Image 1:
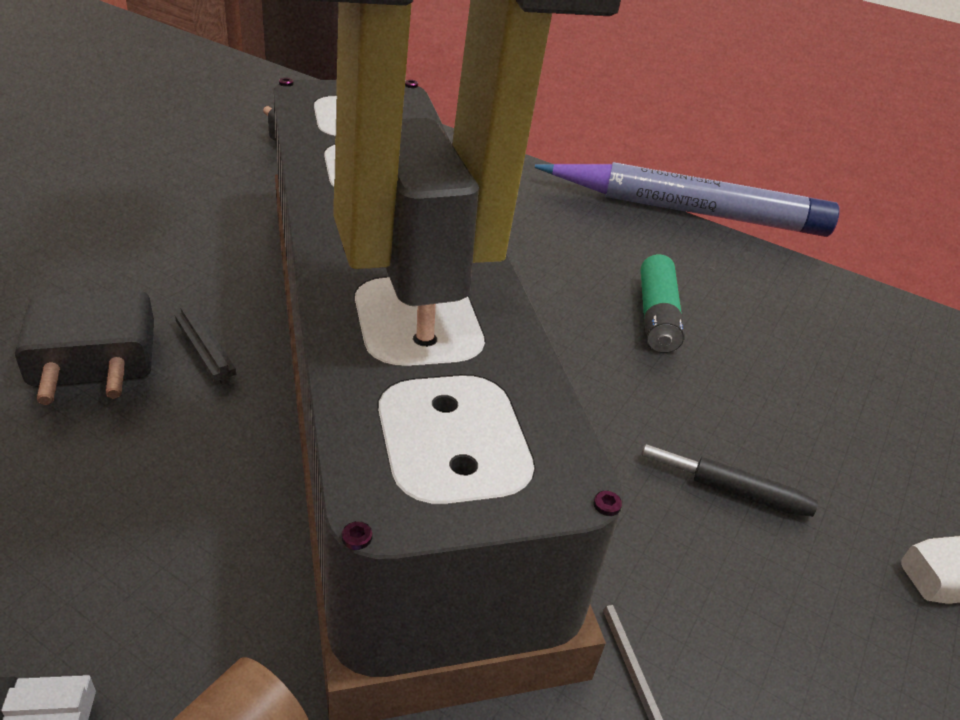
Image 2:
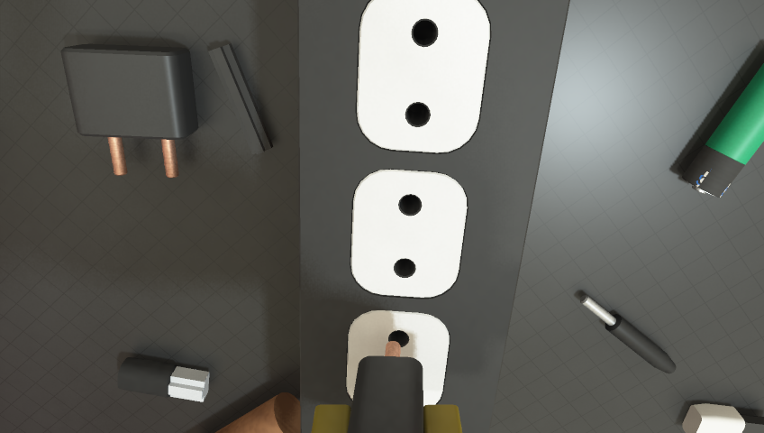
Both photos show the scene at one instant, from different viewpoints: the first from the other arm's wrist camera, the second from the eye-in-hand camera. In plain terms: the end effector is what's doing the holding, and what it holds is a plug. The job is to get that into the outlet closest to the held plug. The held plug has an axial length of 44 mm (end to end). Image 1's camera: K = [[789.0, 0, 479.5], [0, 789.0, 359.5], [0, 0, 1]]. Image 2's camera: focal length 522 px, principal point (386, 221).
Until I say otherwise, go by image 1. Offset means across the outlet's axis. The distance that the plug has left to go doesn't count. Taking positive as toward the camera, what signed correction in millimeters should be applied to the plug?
-1.5 mm
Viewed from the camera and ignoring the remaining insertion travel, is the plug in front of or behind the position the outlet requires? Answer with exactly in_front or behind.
in_front
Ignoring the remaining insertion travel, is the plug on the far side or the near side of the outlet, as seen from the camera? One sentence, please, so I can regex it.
It is on the near side.
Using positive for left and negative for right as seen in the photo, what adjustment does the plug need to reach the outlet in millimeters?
-0.6 mm
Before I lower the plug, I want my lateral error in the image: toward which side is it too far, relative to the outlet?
The left.
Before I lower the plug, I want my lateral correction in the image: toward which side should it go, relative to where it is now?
The right.
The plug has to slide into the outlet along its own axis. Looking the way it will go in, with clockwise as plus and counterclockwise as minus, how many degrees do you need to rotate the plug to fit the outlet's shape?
+3°
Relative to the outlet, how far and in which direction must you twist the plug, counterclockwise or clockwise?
Twist it 3° clockwise.
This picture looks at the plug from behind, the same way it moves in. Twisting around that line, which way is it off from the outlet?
Counterclockwise.
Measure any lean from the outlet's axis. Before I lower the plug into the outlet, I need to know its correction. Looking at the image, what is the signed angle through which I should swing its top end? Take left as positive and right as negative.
-2°
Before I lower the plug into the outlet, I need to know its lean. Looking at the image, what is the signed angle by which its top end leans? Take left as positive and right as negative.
2°
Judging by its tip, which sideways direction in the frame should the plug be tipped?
Left
